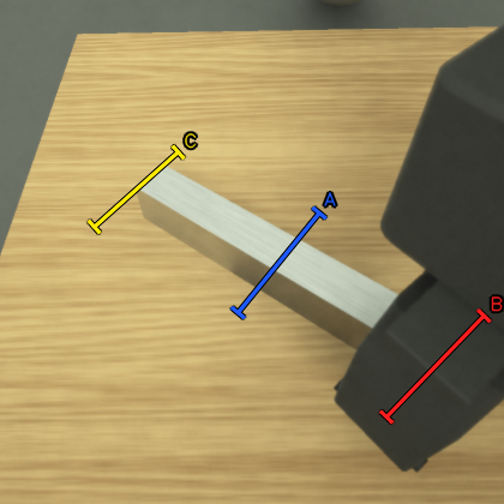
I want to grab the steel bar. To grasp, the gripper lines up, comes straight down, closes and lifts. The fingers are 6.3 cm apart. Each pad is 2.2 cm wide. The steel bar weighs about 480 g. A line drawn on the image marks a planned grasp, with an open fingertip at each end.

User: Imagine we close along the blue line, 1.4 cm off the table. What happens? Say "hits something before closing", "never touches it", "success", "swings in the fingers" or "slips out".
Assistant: success
